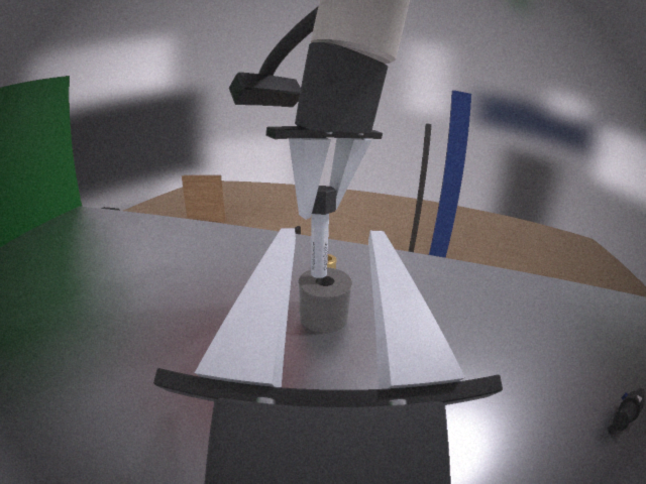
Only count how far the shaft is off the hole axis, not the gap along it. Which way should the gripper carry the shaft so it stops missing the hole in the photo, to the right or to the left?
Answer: It should carry it to the right.
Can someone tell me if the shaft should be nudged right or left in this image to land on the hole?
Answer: It should be nudged right.
